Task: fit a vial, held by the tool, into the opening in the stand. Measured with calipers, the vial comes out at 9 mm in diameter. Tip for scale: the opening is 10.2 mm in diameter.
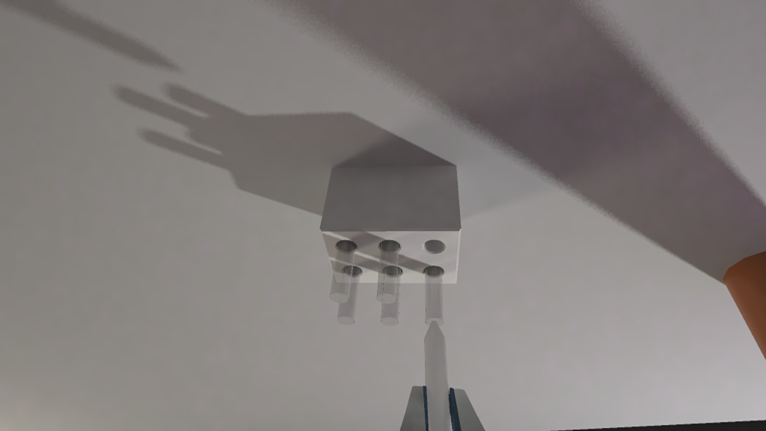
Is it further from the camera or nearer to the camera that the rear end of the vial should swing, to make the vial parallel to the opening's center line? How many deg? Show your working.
If it were straight, the vial would be seen about 62° from end-on
It's seen about 64° from end-on
Its rear end leans 64 - 62 = 2° further from the camera, so its tip points nearer to the camera
So: 2 degrees nearer

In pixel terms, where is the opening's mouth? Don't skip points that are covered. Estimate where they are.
[433, 247]

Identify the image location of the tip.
[433, 321]

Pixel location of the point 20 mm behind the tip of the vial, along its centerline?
[436, 367]

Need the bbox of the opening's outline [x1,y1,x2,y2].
[423, 240, 444, 253]

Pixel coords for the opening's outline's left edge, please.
[423, 247]

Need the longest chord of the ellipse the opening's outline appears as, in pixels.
21

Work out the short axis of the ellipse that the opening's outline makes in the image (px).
12

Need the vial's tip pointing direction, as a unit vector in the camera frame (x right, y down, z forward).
[0.03, -0.77, 0.64]

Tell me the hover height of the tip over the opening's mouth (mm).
41.1

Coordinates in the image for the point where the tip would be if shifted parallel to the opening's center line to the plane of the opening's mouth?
[432, 246]

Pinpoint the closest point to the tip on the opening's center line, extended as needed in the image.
[435, 322]
